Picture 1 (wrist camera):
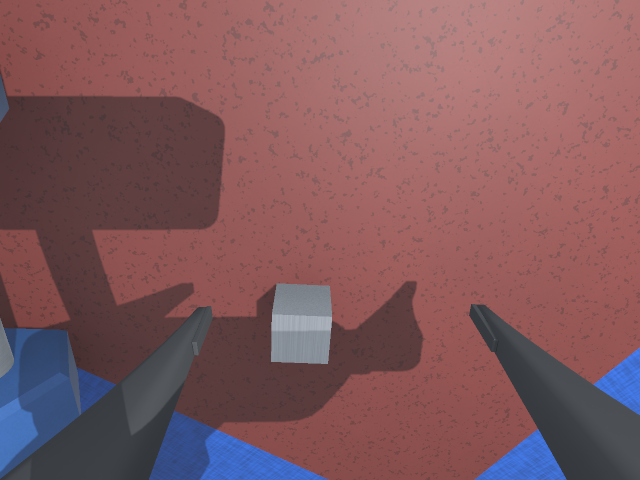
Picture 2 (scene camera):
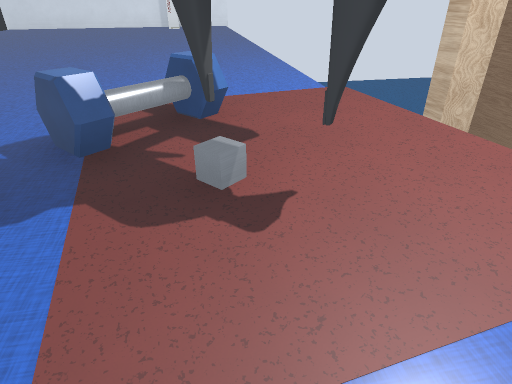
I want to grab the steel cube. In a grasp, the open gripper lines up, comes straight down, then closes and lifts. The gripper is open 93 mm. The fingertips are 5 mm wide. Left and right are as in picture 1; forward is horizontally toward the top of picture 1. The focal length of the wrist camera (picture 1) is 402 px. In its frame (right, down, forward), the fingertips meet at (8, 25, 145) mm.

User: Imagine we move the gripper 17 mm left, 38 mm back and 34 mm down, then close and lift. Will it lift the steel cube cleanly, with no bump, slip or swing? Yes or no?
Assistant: Yes

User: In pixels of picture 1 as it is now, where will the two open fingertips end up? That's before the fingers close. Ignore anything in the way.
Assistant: (202, 337) and (397, 335)

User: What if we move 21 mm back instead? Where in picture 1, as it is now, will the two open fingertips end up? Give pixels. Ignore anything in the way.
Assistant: (218, 357) and (461, 354)

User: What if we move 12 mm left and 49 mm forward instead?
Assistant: (157, 179) and (456, 178)

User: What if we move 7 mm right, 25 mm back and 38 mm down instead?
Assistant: (251, 310) and (448, 308)

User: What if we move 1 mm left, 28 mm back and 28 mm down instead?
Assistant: (230, 326) and (435, 324)

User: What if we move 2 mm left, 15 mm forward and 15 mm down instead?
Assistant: (212, 256) and (457, 254)

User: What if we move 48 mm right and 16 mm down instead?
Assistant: (343, 287) and (574, 285)

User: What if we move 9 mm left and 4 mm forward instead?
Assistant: (185, 303) and (445, 301)

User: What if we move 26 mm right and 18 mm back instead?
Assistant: (285, 349) and (529, 347)
